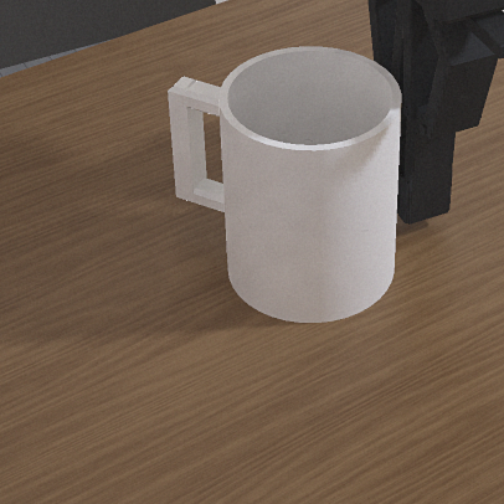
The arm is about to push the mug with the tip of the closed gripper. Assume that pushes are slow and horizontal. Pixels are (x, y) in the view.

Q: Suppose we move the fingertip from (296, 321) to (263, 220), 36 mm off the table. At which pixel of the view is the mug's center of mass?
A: (297, 191)

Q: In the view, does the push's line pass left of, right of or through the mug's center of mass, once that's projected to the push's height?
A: Left of it

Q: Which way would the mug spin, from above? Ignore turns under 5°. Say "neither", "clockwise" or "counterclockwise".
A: clockwise
